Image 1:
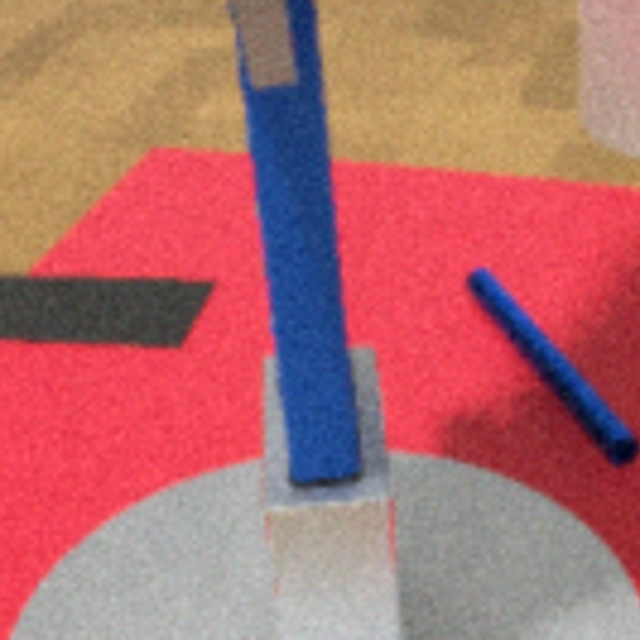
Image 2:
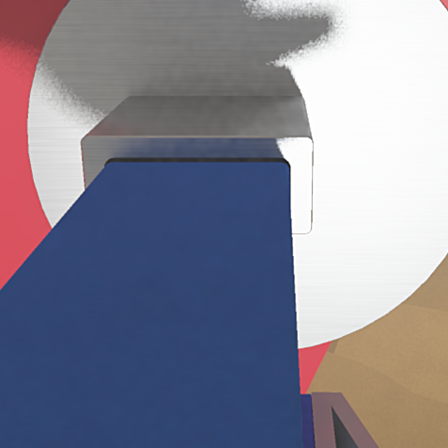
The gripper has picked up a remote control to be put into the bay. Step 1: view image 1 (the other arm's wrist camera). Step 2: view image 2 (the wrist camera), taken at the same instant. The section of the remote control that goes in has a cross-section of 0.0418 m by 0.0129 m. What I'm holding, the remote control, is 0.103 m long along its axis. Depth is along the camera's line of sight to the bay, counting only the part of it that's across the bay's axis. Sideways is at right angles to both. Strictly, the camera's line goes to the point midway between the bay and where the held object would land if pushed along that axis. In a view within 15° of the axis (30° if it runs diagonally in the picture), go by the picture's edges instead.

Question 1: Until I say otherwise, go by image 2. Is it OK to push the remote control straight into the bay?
Yes. It's lined up and straight, so slide it straight in.
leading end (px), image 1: [322, 417]
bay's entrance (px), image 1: [322, 421]
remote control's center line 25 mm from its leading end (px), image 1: [310, 308]
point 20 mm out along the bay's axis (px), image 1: [313, 334]
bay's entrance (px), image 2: [198, 186]
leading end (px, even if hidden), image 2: [198, 187]
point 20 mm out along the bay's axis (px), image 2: [187, 217]
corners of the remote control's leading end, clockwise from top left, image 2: [110, 165], [284, 166], [283, 209], [113, 209]
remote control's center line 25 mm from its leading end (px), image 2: [183, 228]
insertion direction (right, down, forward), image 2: [0.00, -0.30, 0.95]
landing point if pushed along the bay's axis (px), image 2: [198, 186]
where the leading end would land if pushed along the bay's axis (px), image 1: [322, 421]
